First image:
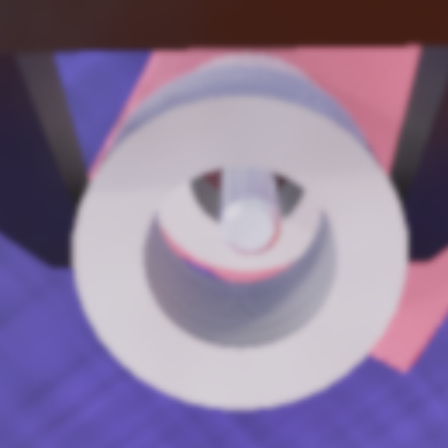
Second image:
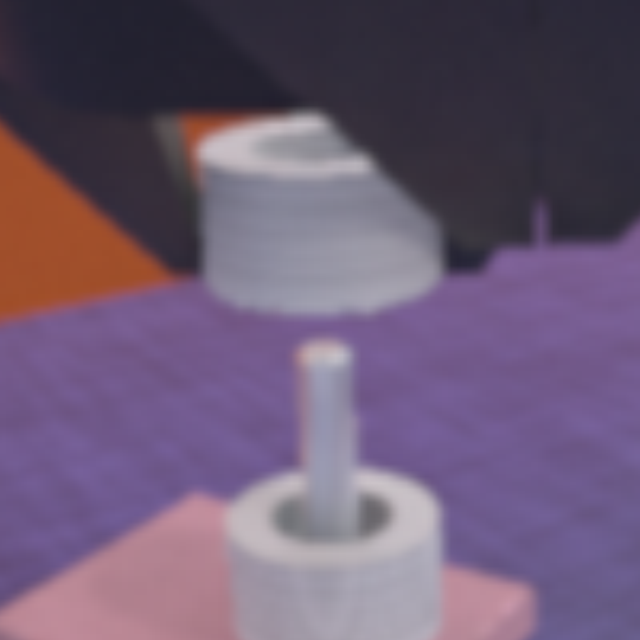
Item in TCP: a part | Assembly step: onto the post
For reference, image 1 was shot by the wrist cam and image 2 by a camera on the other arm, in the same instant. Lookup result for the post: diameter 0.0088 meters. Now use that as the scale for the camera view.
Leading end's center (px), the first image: [239, 204]
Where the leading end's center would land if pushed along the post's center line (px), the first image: [239, 172]
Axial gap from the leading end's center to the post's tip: 15.2 mm
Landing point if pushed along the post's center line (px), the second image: [328, 368]
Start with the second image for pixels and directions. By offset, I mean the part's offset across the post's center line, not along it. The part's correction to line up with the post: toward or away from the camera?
Away
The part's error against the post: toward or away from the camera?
Toward
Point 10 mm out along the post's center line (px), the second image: [320, 289]
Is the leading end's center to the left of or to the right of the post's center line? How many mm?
Right, 0.7 mm
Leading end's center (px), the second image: [324, 274]
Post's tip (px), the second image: [323, 348]
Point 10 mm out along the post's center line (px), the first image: [252, 253]
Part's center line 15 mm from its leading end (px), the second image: [320, 178]
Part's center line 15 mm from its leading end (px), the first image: [240, 244]
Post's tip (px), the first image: [251, 229]
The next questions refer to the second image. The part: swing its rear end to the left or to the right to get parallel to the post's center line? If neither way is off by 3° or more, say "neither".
neither
